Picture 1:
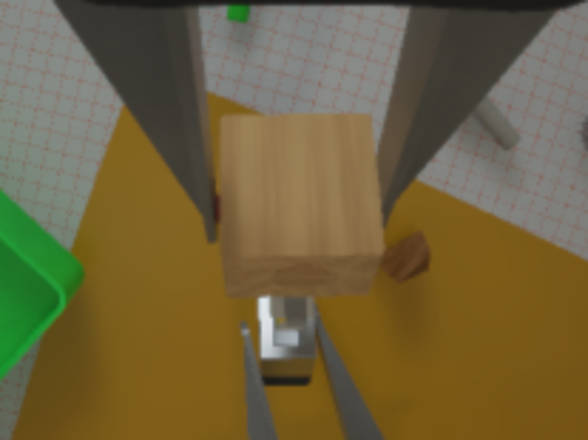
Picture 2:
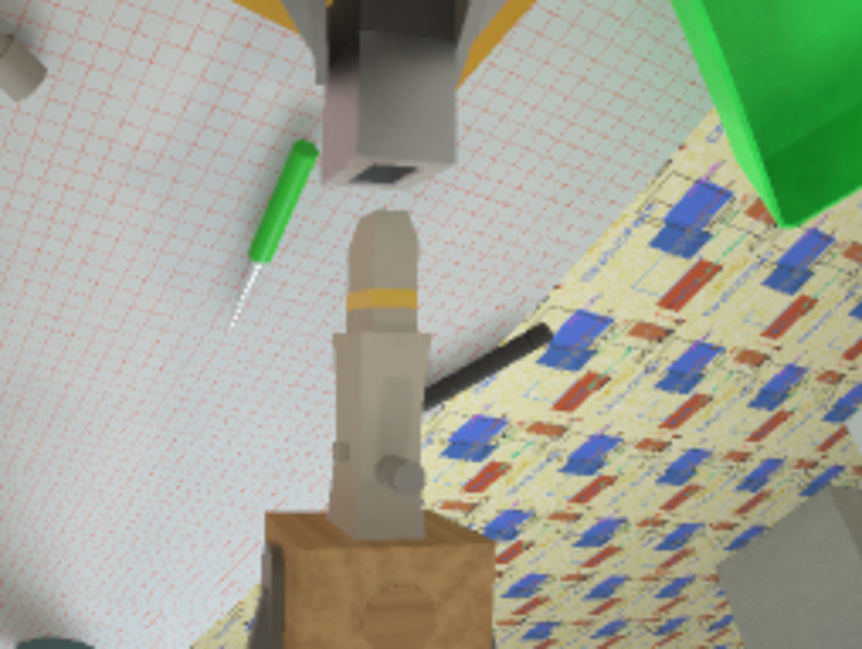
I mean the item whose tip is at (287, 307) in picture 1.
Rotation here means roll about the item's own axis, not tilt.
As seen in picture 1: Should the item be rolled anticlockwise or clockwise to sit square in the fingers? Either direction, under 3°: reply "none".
none
